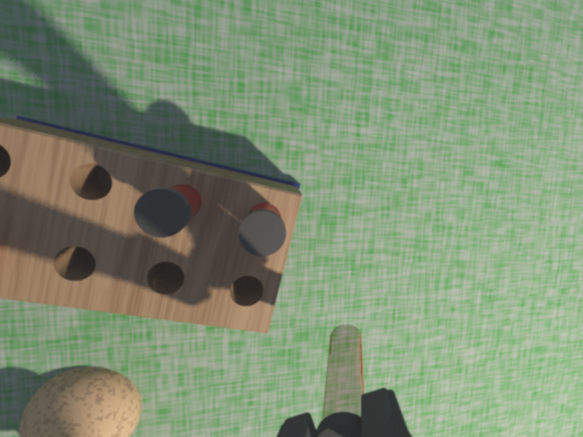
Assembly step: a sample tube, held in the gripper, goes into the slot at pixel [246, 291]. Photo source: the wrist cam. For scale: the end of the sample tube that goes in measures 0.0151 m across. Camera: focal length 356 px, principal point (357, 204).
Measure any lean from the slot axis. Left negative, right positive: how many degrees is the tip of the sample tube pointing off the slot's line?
13°
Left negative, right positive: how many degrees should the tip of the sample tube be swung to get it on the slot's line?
-13°
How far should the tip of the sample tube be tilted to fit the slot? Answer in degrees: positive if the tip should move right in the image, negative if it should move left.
-13°
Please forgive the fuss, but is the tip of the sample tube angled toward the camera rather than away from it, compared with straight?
Yes
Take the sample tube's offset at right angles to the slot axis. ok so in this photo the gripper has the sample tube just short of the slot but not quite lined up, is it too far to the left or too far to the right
too far to the right
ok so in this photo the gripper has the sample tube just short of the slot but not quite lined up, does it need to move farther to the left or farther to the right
farther to the left
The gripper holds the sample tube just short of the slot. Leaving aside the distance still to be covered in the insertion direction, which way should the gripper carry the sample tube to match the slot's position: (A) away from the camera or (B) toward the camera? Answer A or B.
B
